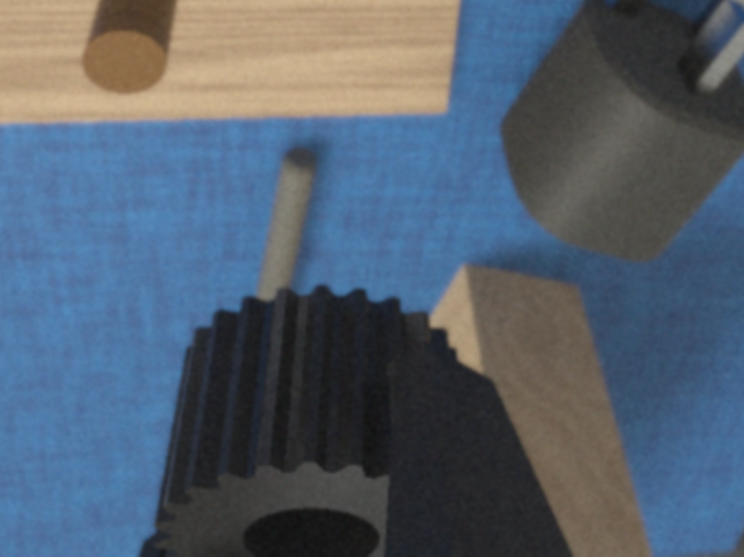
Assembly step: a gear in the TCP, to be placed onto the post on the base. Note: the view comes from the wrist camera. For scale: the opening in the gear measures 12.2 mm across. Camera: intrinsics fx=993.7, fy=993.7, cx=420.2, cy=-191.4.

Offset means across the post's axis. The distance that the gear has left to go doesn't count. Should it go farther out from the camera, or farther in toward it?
Farther in toward the camera, 1 mm.

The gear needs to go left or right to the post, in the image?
Left

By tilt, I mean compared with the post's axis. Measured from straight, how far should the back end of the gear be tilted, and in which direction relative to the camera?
5°, toward the camera

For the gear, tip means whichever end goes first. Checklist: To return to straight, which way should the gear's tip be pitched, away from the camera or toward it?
The tip should be pitched 5° away from the camera.

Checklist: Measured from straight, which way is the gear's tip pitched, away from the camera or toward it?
The tip is pitched 5° toward the camera.

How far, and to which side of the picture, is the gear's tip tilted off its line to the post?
4° to the right
